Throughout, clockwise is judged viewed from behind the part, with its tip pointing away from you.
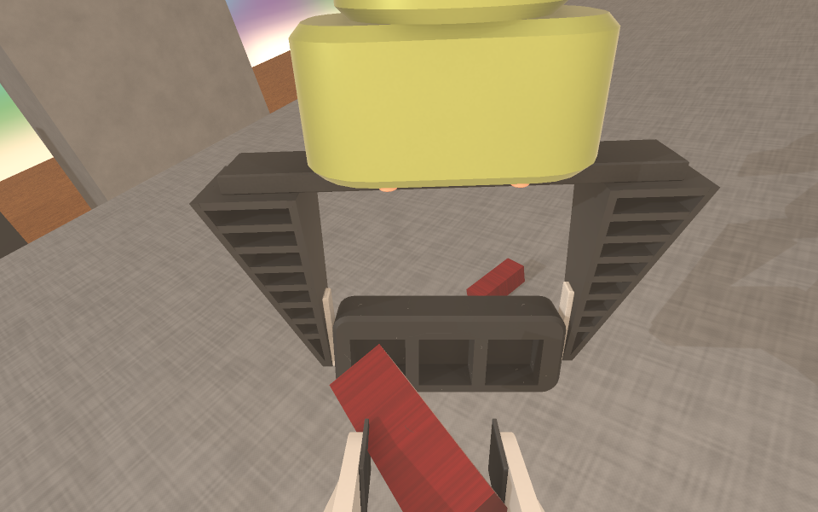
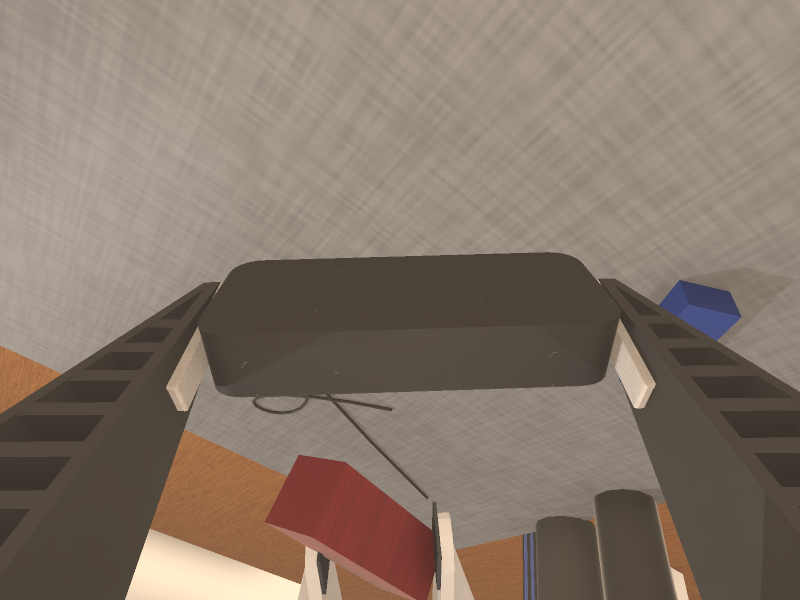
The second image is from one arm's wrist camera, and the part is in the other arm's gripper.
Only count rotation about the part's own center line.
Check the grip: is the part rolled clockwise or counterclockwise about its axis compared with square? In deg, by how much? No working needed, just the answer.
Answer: counterclockwise, 26°
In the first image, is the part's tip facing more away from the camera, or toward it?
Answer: away
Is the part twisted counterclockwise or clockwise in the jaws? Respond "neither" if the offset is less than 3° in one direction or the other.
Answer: counterclockwise
